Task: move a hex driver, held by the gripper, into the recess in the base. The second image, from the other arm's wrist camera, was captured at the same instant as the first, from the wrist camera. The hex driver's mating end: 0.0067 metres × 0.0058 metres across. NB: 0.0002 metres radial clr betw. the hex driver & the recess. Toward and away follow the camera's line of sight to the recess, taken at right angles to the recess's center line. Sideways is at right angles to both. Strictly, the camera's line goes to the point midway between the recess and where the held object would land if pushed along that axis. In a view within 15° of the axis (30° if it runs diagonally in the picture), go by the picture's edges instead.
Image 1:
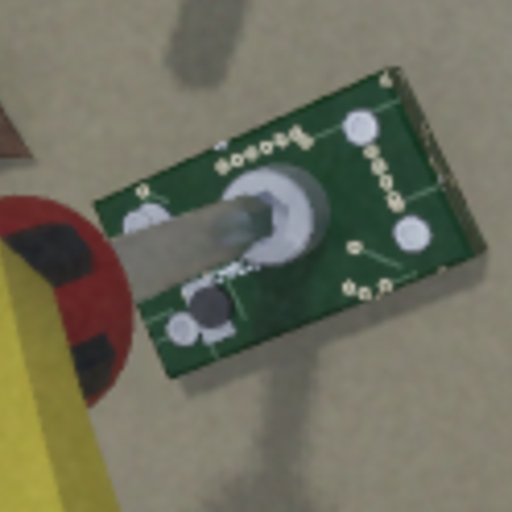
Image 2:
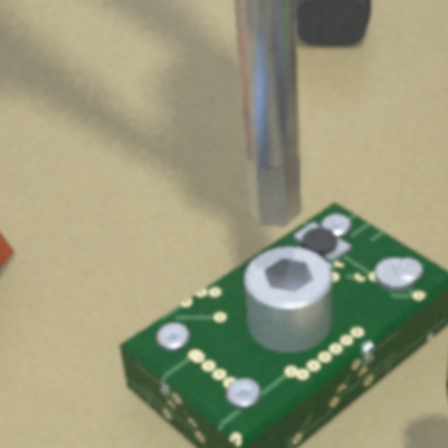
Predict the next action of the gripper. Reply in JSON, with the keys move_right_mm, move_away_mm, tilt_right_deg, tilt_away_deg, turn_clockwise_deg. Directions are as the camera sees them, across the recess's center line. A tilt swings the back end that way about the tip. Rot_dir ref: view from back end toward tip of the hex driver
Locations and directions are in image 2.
{"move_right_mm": 1.5, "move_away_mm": 1.4, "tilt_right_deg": 1, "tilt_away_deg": 0, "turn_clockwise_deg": 11}
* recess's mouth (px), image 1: (264, 217)
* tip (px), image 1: (250, 221)
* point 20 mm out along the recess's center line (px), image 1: (214, 234)
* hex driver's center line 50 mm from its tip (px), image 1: (101, 279)
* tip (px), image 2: (275, 213)
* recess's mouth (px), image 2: (288, 274)
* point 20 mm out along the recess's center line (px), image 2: (285, 156)
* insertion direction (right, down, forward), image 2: [0.03, 0.75, 0.66]
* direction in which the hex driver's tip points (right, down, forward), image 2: [0.04, 0.75, 0.66]
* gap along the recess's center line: 12.1 mm
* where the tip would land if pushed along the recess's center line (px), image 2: (277, 282)
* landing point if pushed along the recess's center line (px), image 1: (278, 211)
